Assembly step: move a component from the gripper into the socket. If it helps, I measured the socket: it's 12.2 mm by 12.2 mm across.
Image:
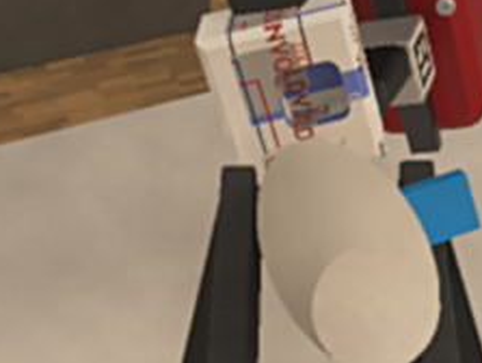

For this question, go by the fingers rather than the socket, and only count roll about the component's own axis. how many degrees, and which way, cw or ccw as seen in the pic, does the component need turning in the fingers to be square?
15° cw
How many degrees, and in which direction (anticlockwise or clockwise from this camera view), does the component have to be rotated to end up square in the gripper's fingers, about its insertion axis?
15°, clockwise
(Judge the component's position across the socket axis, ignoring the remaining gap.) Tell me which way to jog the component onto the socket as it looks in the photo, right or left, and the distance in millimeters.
Right, 1 millimeter
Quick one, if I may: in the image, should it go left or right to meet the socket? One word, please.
right
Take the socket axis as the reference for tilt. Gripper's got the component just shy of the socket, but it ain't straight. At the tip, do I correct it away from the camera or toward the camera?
Toward
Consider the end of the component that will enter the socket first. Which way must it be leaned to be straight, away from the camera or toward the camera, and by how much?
Toward the camera, 15°
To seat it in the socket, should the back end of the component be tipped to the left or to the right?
left
